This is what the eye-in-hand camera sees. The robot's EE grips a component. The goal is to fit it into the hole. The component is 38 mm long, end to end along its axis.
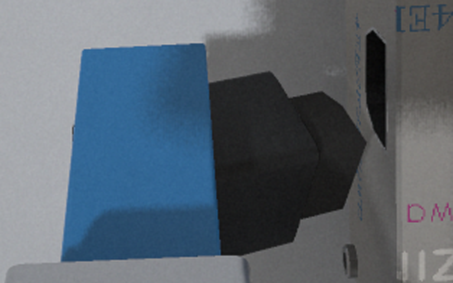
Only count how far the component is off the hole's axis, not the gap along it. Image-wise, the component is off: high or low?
Low

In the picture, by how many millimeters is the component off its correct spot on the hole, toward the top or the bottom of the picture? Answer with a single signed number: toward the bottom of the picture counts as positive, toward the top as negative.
+9 mm

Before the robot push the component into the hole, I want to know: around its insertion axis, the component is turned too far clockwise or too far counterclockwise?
Too far clockwise

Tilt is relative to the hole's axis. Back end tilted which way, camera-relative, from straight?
Toward the camera.

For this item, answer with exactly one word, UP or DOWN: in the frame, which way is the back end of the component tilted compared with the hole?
DOWN

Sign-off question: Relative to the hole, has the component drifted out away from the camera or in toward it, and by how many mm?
Out away from the camera, 3 mm
